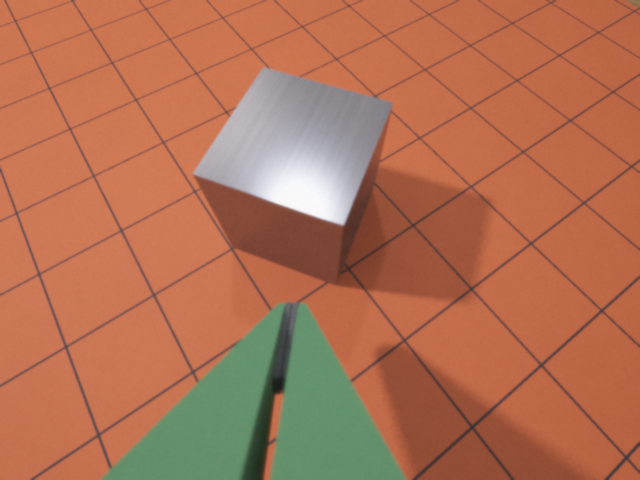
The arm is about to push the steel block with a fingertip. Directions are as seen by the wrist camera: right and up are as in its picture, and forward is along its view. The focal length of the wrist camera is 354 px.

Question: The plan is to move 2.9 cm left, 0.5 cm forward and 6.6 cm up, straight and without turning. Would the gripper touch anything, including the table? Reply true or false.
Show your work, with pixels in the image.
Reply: Path of the gripper's tip: (292, 309) to (210, 114)
Height above the table: 3.9 cm to 6.3 cm
After 3.6 cm, a finger hits the steel block at (263, 206).
Answer: true

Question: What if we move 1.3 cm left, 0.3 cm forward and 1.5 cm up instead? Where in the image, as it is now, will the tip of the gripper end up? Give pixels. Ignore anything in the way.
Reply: (256, 263)

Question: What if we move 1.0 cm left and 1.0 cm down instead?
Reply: (263, 338)
